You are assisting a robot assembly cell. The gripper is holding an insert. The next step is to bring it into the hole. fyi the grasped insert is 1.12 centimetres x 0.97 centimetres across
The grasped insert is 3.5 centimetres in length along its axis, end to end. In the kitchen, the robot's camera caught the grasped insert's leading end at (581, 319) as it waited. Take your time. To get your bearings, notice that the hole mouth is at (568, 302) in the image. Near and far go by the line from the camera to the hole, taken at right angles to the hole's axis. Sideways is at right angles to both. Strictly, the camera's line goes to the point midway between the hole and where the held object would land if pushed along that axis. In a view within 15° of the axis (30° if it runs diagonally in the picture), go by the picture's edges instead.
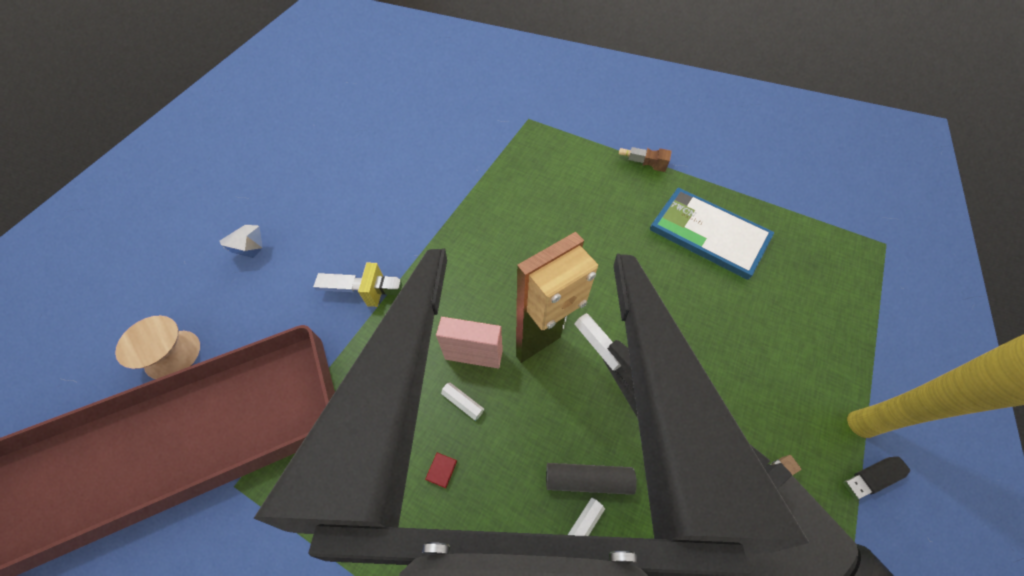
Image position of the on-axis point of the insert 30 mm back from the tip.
(614, 357)
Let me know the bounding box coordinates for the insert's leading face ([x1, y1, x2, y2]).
[574, 313, 588, 325]
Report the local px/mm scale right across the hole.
1.6
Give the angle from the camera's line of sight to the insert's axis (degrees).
74°
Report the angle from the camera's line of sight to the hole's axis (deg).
71°
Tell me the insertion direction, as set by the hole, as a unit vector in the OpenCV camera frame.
[-0.56, -0.71, 0.42]
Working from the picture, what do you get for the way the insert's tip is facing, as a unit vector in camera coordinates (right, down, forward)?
[-0.56, -0.71, 0.43]
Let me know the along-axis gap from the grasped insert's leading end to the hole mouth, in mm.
11.8 mm
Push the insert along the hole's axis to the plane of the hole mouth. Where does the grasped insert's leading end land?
(569, 305)
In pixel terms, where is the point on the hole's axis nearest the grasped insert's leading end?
(581, 316)
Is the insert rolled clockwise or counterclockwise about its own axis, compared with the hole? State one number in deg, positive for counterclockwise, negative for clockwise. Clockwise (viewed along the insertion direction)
0
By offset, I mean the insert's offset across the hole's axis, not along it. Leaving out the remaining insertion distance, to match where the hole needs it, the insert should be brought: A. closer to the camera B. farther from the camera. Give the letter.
A
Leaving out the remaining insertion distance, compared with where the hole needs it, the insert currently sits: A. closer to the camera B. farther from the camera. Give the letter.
B
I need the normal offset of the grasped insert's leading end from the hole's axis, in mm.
4.7 mm
